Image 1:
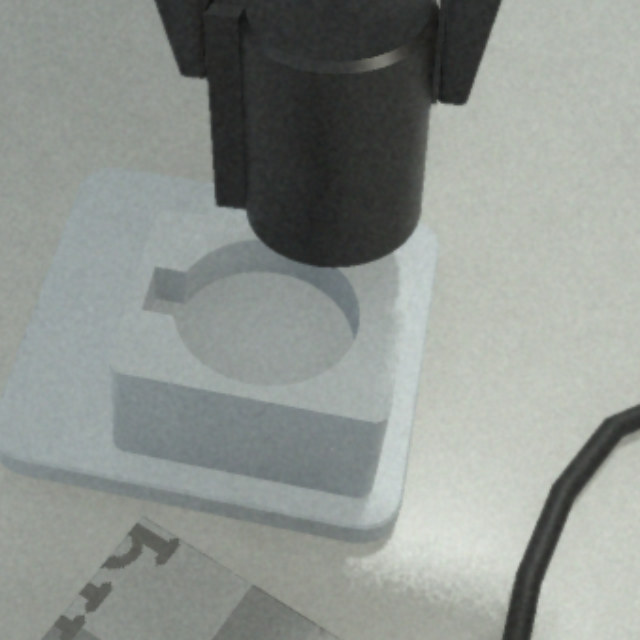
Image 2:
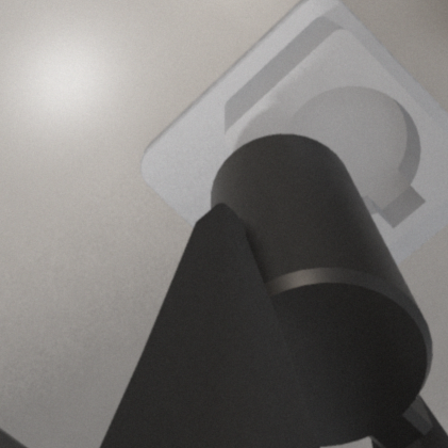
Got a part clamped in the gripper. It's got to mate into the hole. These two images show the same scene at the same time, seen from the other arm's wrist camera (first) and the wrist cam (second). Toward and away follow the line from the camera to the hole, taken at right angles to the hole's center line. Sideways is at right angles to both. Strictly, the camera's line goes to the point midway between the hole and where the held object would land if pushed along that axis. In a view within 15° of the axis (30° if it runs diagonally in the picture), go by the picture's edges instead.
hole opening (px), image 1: (266, 309)
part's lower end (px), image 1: (332, 209)
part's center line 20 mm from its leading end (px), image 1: (335, 118)
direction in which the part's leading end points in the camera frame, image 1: [0.07, 0.66, 0.74]
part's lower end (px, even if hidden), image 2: (280, 195)
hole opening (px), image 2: (349, 154)
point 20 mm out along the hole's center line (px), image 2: (375, 194)
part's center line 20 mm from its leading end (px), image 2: (296, 259)
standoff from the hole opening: 10.6 mm
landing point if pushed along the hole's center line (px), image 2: (276, 174)
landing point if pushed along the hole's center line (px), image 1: (327, 250)
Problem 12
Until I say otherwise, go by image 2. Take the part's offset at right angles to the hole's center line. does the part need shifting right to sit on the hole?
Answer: yes
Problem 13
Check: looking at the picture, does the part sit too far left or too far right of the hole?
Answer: Too far left
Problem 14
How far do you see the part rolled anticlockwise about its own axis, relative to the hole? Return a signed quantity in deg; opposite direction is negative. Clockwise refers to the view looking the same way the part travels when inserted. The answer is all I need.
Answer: -0.9
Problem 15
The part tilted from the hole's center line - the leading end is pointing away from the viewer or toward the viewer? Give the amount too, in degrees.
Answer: 5.7° toward
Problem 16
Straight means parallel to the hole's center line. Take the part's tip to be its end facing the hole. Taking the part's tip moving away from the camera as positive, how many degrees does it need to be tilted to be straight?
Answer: 5.7°
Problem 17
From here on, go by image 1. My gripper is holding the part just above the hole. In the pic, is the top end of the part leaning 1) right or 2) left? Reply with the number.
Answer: 2
